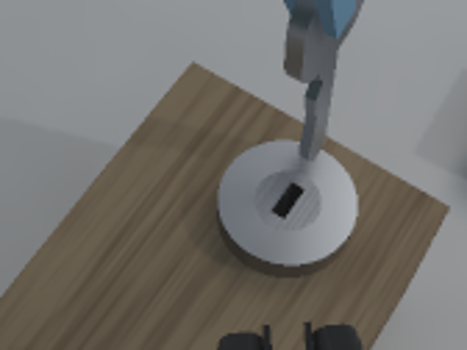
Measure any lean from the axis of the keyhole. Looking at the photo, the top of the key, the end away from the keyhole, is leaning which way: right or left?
left
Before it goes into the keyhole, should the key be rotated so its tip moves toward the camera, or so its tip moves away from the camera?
It should be rotated so its tip moves away from the camera.
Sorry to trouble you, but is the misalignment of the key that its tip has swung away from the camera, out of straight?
No
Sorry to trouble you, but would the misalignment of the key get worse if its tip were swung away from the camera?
No
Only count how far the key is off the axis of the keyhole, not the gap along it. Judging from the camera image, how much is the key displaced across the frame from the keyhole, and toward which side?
2.4 mm toward the right
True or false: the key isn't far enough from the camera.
False
